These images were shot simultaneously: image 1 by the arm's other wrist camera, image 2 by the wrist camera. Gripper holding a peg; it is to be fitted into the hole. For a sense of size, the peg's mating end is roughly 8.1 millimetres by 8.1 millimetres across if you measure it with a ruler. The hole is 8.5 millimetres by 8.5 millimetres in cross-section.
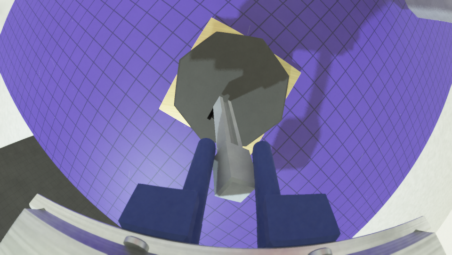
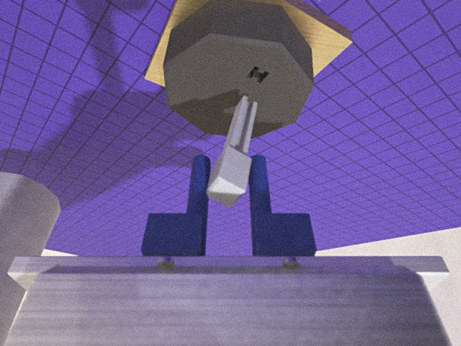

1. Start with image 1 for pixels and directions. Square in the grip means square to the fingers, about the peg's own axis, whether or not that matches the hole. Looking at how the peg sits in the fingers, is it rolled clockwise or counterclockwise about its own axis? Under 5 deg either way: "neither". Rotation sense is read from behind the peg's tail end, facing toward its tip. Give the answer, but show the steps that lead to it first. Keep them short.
Across its tip, its midline runs from [216, 101] to [227, 106]
Square in the fingers, that would run from [215, 104] to [228, 103]
So it's rolled about 30° clockwise
Answer: clockwise
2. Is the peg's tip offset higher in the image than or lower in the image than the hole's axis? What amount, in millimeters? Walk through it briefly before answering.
Tip at [221, 103], hole at [215, 116]
Gap along the axis ≈ 11.1 mm
Pushed straight in, it lands at [222, 102]
Its miss has a component of 14.0 px toward the top of the picture
Scale that way ≈ 1.45 px/mm
Offset = 14.0 / 1.45 = 9.7 mm
Answer: higher, 9.7 mm
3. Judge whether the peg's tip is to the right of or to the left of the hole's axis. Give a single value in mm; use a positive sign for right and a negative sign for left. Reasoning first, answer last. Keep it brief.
Tip at [221, 103], hole at [215, 116]
Gap along the axis ≈ 11.1 mm
Pushed straight in, it lands at [222, 102]
Its miss has a component of 7.1 px right
Scale that way ≈ 1.46 px/mm
Offset = 7.1 / 1.46 = 4.9 mm
Answer: 4.9
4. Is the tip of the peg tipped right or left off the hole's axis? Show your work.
Tip at [221, 103]
50 mm back along its center line: [231, 160]
If it were straight, that would be at [220, 117]
The difference has a component of 10.9 px right
At about 2.63 px/mm, that's 10.9 / 2.63 = 4.1 mm
Its tail end leans asin(4.1 / 50) = 5° that way, so its tip points left
Answer: left
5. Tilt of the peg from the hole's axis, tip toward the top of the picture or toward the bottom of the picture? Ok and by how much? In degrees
up, 21 deg
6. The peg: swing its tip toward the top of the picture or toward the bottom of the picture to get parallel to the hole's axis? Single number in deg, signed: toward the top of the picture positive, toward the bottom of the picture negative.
-21
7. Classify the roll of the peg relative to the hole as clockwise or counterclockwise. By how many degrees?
counterclockwise, 1 deg
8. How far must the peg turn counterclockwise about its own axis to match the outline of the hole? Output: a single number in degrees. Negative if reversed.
-1
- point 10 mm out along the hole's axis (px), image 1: [214, 118]
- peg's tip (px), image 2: [246, 104]
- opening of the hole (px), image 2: [257, 75]
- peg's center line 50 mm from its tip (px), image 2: [231, 166]
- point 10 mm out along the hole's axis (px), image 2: [257, 90]
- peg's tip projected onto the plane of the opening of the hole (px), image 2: [247, 88]
